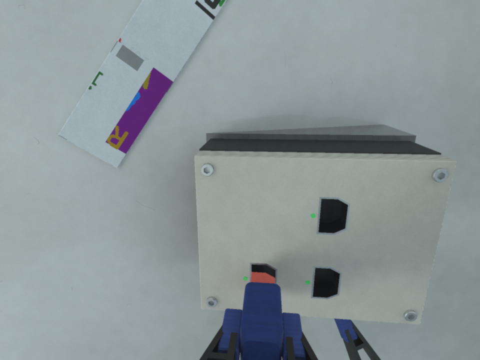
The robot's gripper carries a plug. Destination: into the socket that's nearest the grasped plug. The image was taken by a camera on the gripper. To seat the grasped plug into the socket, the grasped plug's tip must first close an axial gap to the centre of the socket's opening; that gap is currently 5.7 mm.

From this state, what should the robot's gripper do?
It's lined up and straight, so push it straight in.
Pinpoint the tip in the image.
(262, 286)
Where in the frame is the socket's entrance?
(263, 279)
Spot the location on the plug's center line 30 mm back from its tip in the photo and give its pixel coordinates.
(261, 339)
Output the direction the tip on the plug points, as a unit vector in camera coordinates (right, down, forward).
[0.11, -0.30, 0.95]
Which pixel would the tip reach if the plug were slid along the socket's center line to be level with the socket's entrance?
(263, 278)
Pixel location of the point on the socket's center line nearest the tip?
(263, 287)
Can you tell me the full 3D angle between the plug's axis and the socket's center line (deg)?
0°
